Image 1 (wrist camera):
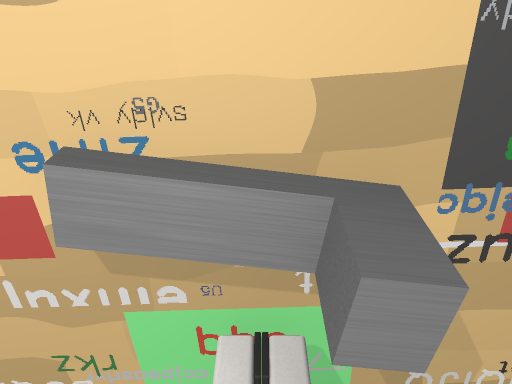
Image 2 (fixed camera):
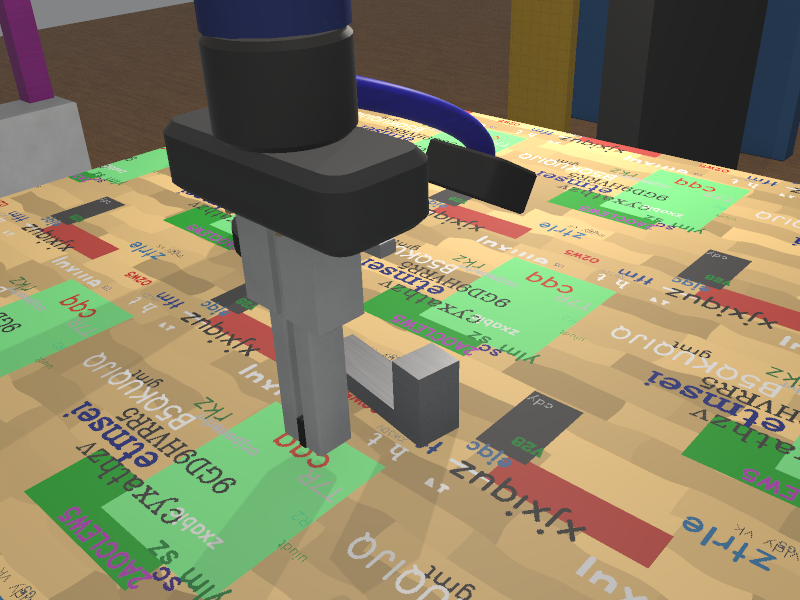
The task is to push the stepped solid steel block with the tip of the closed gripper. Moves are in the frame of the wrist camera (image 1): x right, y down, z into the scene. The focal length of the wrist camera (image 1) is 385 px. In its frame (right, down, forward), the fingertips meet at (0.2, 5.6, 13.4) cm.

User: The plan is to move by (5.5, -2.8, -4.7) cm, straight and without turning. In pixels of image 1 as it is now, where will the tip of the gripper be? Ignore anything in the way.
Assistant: (506, 312)

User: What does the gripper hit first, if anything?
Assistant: The stepped solid steel block
